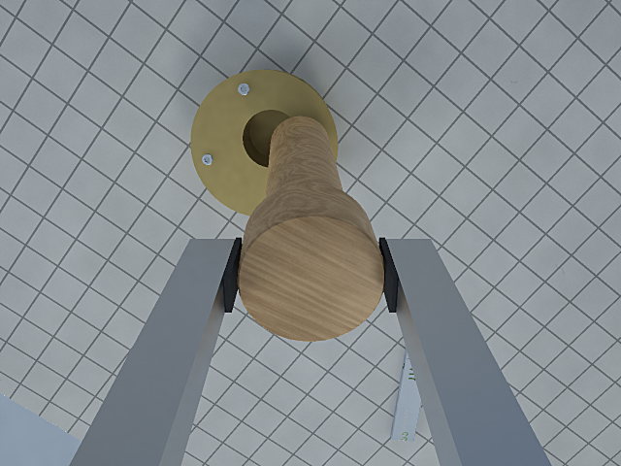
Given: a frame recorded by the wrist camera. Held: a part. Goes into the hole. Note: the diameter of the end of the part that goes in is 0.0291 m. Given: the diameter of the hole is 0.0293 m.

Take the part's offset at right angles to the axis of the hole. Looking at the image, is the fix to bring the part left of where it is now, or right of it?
The fix is to bring it left.
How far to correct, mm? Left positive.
14.6 mm
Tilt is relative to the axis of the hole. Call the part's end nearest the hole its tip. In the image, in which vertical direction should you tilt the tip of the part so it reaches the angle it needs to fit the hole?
Down
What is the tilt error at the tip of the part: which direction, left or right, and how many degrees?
Left, 2°
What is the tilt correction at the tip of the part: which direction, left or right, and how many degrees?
Right, 2°
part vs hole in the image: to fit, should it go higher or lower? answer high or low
high
